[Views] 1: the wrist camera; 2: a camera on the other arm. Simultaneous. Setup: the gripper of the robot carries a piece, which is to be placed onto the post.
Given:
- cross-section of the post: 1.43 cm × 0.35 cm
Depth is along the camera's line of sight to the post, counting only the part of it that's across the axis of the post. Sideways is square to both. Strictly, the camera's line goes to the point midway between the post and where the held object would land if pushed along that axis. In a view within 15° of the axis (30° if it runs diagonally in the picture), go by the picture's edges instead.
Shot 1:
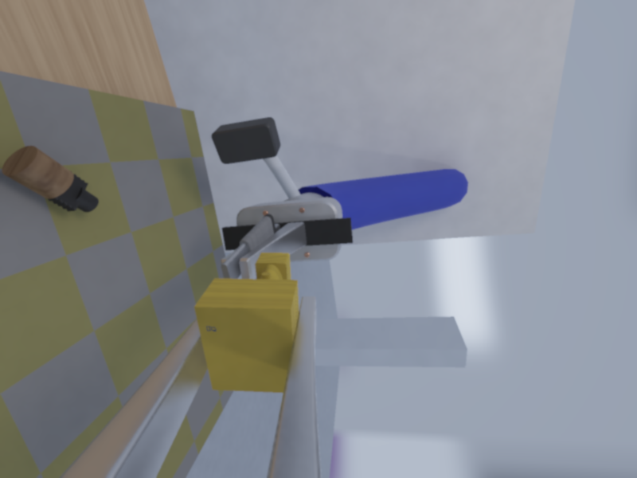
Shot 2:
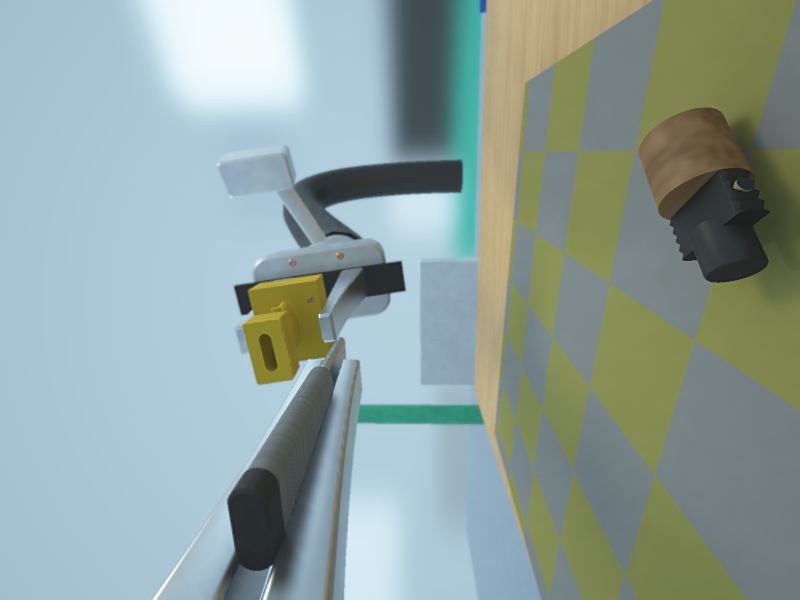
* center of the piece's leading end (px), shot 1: (276, 274)
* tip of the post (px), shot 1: (226, 276)
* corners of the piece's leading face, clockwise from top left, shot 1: (260, 252), (289, 252), (292, 295), (264, 295)
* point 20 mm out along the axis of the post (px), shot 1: (208, 297)
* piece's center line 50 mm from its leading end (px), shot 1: (251, 345)
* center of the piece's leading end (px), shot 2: (268, 352)
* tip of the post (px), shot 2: (341, 354)
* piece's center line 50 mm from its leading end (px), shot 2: (297, 316)
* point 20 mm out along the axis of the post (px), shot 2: (350, 335)
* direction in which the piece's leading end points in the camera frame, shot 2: [0.04, 0.24, -0.97]
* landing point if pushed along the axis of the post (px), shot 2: (267, 353)
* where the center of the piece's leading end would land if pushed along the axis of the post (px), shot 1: (277, 273)
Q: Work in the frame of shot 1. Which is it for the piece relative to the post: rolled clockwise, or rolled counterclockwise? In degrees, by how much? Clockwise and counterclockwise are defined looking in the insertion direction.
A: clockwise, 7°
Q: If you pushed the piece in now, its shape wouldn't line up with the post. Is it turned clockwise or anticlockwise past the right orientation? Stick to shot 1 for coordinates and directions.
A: It's turned clockwise past it.
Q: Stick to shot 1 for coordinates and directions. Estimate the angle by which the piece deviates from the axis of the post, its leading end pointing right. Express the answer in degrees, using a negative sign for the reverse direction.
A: -5
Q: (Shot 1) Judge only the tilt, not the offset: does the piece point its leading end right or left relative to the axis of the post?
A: left
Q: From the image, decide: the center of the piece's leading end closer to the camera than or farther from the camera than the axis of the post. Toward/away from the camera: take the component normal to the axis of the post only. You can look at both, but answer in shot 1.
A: closer
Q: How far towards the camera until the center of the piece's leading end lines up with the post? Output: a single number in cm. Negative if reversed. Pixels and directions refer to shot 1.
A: -2.0
